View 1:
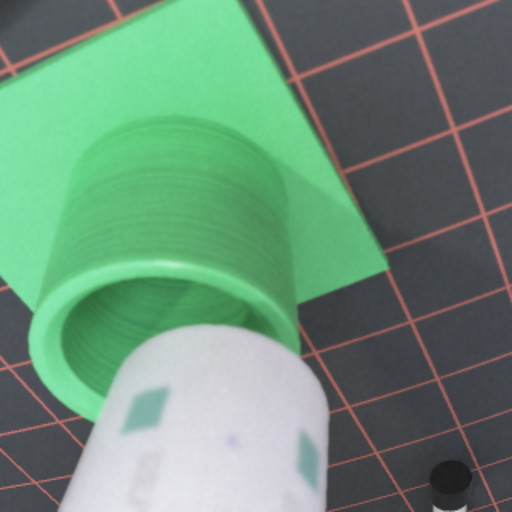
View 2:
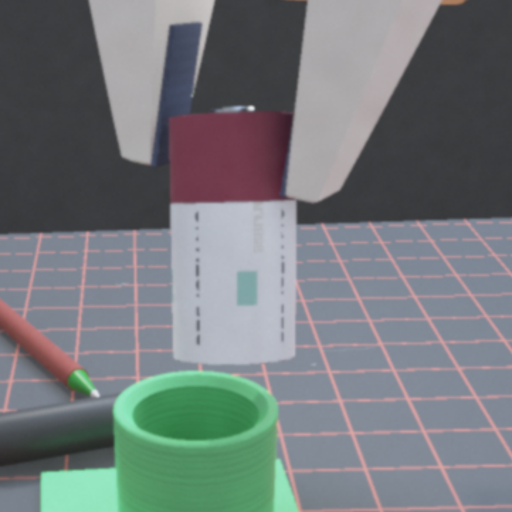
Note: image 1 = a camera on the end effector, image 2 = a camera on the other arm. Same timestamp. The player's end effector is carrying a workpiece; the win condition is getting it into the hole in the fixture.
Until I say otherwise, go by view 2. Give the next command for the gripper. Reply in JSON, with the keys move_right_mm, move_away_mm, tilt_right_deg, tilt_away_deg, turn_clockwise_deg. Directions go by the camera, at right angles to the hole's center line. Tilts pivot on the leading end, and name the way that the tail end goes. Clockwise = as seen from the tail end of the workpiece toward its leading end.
{"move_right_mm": -8.3, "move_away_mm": -0.8, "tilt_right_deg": 1, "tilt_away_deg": -16, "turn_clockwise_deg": 0}
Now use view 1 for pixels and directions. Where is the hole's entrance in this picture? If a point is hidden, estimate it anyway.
[163, 362]
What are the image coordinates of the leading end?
[218, 414]
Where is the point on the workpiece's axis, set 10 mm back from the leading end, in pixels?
[206, 467]
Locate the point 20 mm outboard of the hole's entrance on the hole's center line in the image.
[153, 488]
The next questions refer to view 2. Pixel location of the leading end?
[233, 356]
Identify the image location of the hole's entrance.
[195, 405]
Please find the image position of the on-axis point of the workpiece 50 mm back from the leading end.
[232, 115]
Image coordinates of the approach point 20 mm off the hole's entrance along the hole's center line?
[195, 321]
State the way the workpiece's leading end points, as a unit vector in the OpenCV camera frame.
[0.03, 0.98, 0.21]
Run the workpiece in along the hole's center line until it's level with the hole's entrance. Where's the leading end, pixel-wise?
[233, 404]
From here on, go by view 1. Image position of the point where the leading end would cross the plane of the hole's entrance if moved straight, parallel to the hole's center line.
[220, 345]
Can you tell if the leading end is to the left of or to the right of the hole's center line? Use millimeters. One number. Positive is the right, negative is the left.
7.2
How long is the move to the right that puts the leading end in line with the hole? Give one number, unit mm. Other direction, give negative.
-7.2
